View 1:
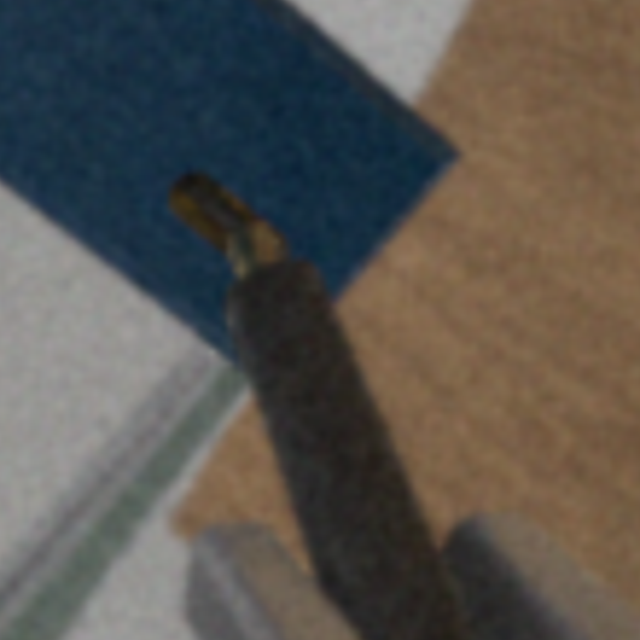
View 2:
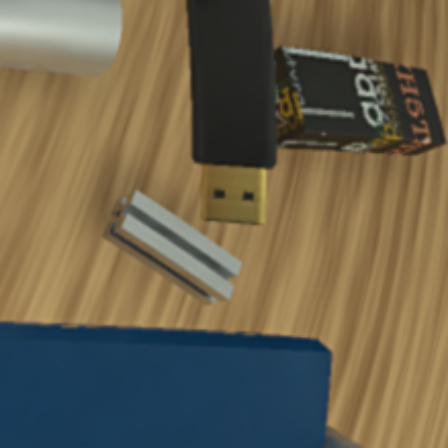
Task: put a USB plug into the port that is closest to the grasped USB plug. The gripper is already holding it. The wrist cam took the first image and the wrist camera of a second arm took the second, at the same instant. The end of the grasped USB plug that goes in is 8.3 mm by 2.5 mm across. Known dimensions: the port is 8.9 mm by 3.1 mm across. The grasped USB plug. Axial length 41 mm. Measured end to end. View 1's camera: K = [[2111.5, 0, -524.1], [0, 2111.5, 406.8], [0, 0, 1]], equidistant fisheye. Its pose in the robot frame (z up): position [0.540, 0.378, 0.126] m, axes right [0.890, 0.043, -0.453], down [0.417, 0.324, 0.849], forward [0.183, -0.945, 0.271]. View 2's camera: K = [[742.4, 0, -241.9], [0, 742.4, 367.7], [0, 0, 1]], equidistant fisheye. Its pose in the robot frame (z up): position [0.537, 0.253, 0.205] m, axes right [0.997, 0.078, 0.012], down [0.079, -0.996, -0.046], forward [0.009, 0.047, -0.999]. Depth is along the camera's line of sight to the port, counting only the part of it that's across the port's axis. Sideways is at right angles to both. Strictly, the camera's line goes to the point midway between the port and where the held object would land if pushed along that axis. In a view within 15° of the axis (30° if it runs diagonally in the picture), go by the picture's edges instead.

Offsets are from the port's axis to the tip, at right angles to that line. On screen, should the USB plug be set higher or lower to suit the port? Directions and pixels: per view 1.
lower
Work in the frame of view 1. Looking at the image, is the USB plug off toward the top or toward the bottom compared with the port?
It's off toward the top of the image.
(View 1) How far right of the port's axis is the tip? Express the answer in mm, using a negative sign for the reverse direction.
-1.5
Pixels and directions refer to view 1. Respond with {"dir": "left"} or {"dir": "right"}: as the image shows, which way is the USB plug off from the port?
{"dir": "left"}
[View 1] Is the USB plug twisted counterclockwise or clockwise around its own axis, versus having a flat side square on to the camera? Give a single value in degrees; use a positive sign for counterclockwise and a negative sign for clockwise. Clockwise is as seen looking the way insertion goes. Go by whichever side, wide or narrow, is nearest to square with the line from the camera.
-2
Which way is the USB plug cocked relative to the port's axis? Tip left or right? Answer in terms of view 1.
right
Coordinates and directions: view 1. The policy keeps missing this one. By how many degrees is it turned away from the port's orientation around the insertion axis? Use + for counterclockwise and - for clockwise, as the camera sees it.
-28°
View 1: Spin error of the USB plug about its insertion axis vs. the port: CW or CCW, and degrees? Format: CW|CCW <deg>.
CW 28
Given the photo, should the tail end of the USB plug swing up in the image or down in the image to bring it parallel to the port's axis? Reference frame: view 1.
up
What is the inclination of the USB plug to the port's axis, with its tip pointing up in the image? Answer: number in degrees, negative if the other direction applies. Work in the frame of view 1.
5
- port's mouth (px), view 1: (229, 225)
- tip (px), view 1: (267, 289)
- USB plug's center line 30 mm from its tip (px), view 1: (394, 626)
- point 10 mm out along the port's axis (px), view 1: (275, 287)
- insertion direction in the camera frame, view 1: [0.08, -0.41, 0.91]
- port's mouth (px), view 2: (244, 333)
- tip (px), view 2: (232, 222)
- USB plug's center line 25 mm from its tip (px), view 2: (229, 21)
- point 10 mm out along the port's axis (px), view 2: (246, 251)
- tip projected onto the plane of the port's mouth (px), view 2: (231, 333)
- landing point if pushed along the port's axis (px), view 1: (206, 205)
